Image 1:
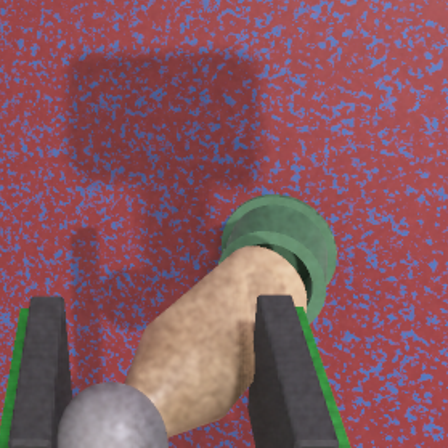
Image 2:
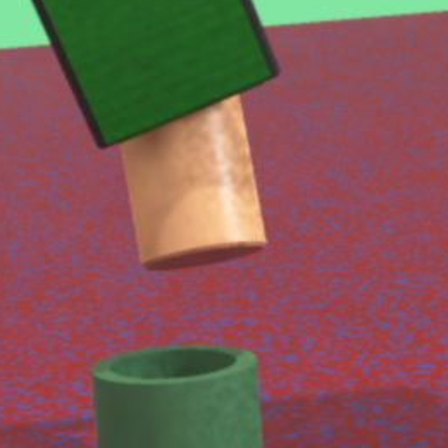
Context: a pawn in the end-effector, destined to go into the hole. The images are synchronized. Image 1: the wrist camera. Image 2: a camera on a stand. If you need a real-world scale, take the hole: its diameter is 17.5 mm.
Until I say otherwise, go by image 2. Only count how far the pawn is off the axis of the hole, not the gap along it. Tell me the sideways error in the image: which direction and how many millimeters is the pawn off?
Right, 5 mm
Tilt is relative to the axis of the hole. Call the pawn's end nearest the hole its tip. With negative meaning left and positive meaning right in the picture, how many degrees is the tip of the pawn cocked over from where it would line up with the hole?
6°
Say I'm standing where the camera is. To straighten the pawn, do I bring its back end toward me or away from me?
Toward
